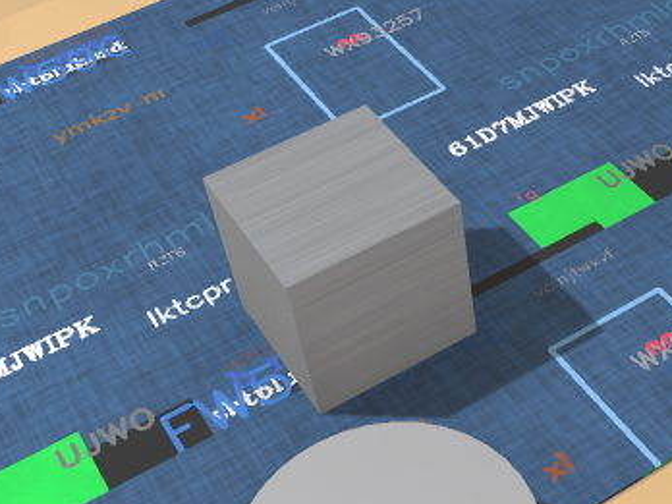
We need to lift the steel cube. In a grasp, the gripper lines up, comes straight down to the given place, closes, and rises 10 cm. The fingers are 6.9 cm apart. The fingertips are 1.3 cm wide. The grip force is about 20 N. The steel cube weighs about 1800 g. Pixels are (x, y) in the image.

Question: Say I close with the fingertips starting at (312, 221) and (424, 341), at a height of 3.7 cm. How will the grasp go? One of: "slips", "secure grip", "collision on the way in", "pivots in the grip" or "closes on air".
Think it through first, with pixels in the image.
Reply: Way in: a finger hits the steel cube at (285, 175).
Answer: collision on the way in
